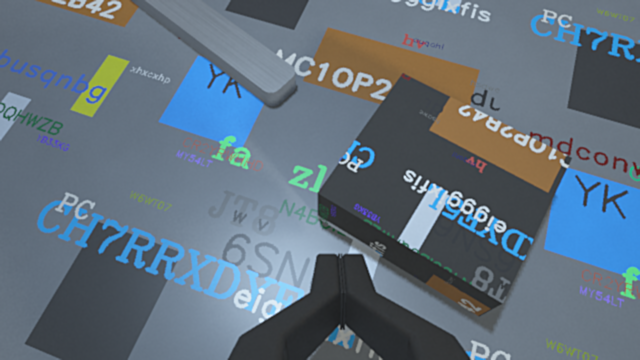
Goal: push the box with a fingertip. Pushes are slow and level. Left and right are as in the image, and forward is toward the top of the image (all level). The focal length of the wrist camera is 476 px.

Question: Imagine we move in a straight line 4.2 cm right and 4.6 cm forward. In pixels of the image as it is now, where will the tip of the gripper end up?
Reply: (445, 155)

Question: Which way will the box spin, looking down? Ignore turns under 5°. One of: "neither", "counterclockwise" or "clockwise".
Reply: clockwise
